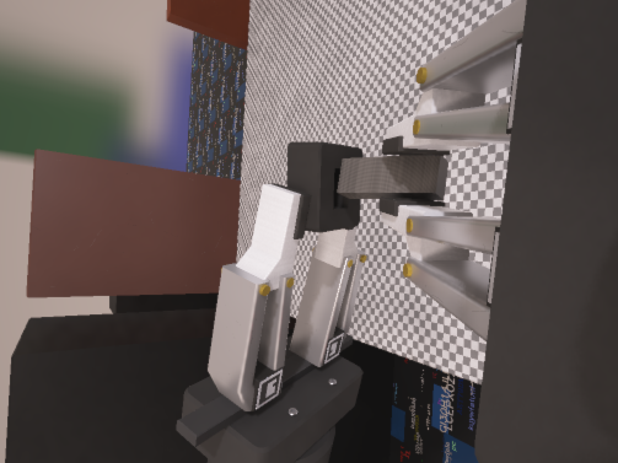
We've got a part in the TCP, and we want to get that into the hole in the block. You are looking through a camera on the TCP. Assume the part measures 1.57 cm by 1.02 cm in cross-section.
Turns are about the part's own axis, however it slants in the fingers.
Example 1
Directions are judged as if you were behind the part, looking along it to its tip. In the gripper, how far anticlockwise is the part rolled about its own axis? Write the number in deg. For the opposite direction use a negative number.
-17

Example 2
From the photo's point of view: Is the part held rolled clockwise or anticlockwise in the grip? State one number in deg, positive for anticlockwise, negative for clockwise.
-17

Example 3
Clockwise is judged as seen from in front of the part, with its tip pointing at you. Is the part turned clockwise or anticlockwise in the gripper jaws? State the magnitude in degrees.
17 degrees anticlockwise
